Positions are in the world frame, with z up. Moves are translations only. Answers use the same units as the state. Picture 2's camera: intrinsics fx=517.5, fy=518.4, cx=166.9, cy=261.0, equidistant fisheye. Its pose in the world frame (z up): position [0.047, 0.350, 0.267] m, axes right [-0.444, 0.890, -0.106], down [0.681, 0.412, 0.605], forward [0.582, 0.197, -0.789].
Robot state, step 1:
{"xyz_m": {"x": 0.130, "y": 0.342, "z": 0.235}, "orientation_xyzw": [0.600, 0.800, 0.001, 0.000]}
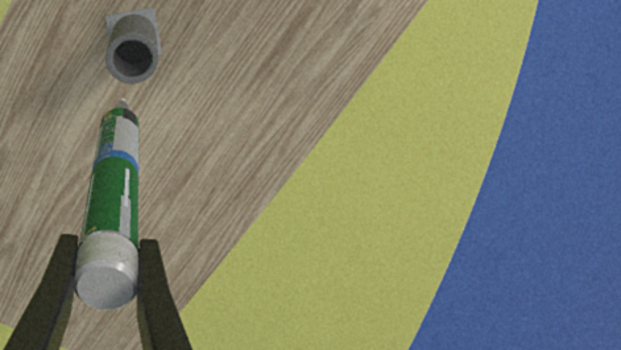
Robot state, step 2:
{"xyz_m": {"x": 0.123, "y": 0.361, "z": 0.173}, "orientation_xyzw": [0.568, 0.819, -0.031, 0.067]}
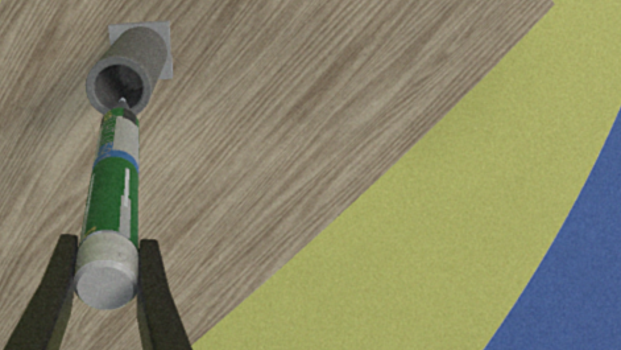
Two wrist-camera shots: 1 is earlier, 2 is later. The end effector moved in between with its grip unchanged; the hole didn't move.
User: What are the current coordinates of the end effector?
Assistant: {"x": 0.123, "y": 0.361, "z": 0.173}
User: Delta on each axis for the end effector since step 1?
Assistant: {"x": -0.007, "y": 0.019, "z": -0.062}
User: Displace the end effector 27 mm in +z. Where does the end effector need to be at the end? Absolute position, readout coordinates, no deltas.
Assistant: {"x": 0.123, "y": 0.361, "z": 0.200}
